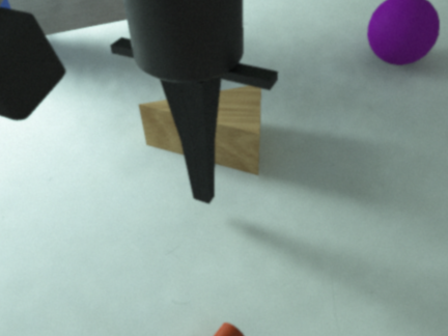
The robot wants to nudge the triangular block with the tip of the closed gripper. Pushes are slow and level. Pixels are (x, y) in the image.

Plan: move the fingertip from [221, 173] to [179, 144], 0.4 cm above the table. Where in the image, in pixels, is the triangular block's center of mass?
[220, 127]

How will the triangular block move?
It slides, and turns clockwise by about 15° (seen from above).
